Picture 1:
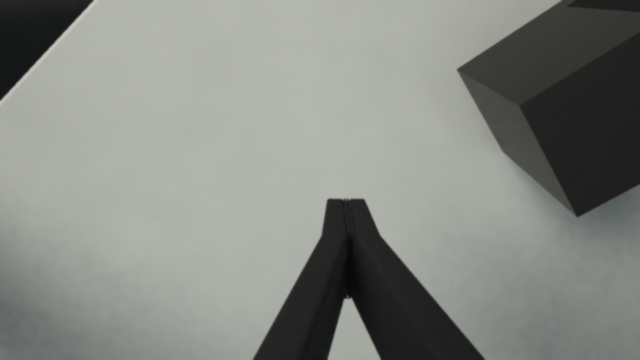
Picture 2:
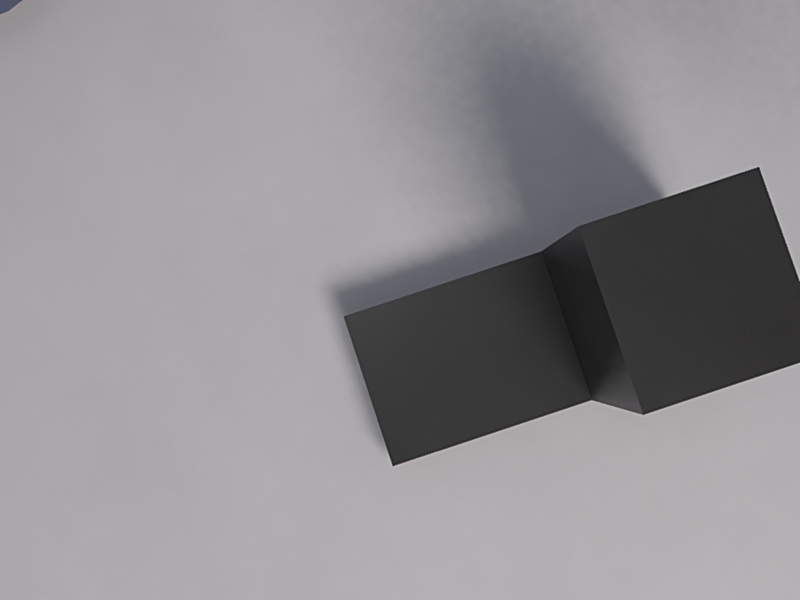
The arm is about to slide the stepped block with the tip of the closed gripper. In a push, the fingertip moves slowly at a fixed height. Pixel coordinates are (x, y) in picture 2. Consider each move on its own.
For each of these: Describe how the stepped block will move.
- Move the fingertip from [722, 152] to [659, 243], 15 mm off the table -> It slides along with almost no turn.
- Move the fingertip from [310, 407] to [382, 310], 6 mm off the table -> It slides, and turns clockwise by about 15° (seen from above).
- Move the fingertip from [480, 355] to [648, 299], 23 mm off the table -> It slides along with almost no turn.
